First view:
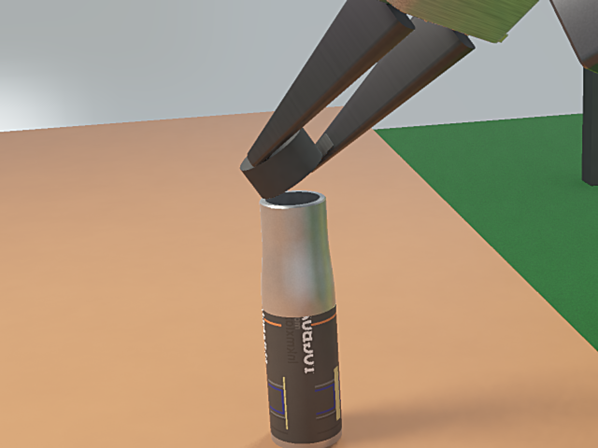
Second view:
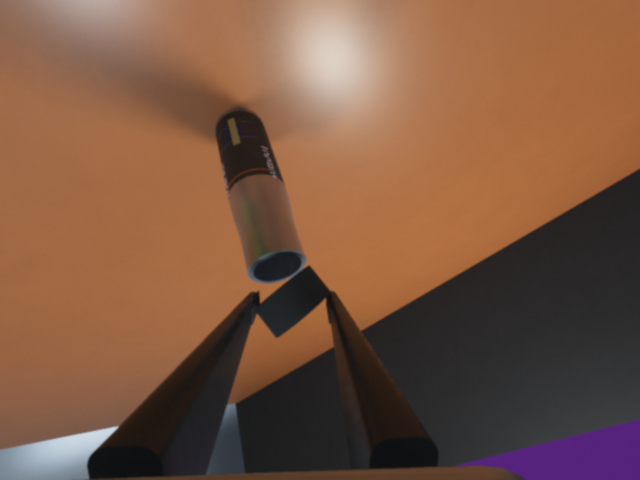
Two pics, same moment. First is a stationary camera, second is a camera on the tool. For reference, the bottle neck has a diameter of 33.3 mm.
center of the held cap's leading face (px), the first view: (291, 175)
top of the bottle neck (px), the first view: (292, 198)
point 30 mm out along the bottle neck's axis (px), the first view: (289, 139)
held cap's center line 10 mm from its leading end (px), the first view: (280, 159)
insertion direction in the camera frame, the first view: [0.06, 0.96, 0.27]
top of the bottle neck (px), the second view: (278, 268)
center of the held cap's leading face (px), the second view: (282, 286)
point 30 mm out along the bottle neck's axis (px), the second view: (291, 319)
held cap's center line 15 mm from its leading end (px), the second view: (300, 309)
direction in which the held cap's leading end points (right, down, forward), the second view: [-0.63, -0.77, 0.08]
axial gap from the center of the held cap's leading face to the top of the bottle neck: 11.5 mm
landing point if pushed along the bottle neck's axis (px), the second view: (277, 268)
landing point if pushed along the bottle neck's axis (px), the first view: (293, 198)
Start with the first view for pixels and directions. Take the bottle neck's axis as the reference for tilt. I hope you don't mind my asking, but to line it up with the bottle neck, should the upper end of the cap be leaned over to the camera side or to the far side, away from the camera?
Far side
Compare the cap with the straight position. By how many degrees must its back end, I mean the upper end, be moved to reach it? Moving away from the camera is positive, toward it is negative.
+5°
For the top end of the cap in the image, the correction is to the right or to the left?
right
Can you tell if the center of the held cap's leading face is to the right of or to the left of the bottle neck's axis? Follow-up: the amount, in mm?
right, 0.2 mm
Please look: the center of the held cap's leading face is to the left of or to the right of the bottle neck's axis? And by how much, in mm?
right, 0.2 mm
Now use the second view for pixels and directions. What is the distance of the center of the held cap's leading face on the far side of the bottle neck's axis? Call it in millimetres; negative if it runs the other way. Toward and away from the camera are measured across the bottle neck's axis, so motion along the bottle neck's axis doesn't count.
0.0
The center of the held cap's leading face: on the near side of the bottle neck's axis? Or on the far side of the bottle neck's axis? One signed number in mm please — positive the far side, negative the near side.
0.0
